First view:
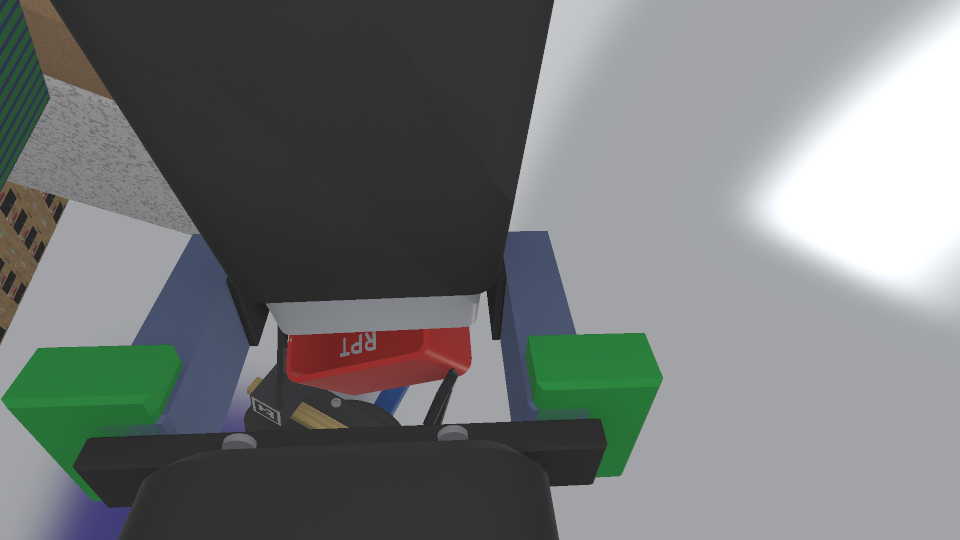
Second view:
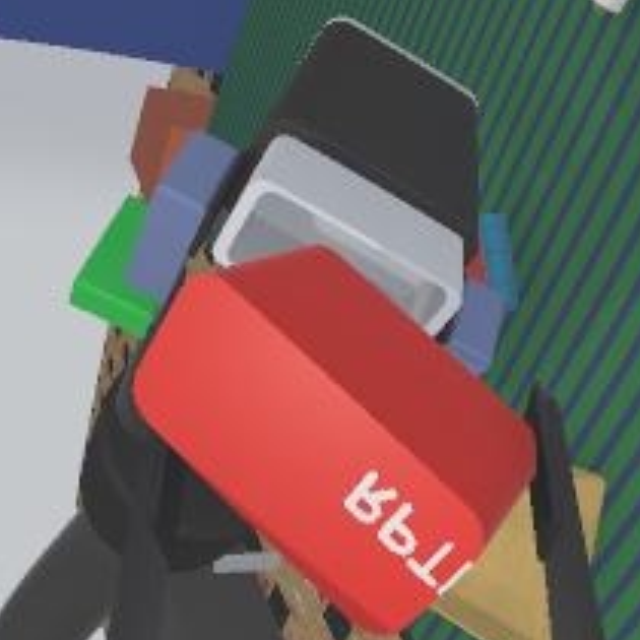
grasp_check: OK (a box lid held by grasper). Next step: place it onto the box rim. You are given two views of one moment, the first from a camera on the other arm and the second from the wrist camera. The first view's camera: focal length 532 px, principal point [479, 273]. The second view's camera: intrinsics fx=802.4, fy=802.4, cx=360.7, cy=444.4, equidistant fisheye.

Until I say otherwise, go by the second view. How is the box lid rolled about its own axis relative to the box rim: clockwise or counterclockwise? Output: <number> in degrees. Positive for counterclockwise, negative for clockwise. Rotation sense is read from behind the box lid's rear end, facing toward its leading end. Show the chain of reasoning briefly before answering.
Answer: Across its leading end, its midline runs from [272, 291] to [504, 505]
Matched to the box rim, that would run from [274, 288] to [502, 507]
So it's rolled about 1° counterclockwise
Answer: 1
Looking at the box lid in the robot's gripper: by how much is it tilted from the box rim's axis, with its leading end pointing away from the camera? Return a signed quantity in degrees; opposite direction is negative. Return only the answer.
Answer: 18
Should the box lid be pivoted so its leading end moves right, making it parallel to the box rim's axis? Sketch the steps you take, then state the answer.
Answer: Leading end at [385, 395]
30 mm back along its center line: [301, 453]
If it were straight, that would be at [367, 525]
The difference has a component of 79.1 px left
At about 6.78 px/mm, that's 79.1 / 6.78 = 11.7 mm
Its rear end leans asin(11.7 / 30) = 23° that way, so its leading end points right
Answer: No
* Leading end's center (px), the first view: [353, 329]
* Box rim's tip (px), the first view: [380, 291]
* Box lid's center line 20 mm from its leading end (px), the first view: [386, 342]
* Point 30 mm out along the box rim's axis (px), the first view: [388, 337]
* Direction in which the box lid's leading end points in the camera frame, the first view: [-0.39, -0.33, -0.86]
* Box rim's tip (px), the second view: [336, 275]
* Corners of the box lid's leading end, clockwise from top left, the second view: [312, 230], [557, 451], [455, 553], [236, 347]
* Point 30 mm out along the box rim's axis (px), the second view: [314, 362]
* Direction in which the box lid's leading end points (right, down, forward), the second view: [0.44, -0.34, 0.83]
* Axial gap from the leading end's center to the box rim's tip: 37.2 mm
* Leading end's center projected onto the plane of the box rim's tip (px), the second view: [402, 281]
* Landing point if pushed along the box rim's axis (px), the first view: [336, 271]
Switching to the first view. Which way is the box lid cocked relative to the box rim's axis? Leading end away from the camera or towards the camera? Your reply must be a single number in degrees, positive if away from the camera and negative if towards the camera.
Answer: -1
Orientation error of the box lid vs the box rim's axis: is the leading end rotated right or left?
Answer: Left
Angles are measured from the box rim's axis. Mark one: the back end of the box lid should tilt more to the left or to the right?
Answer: left
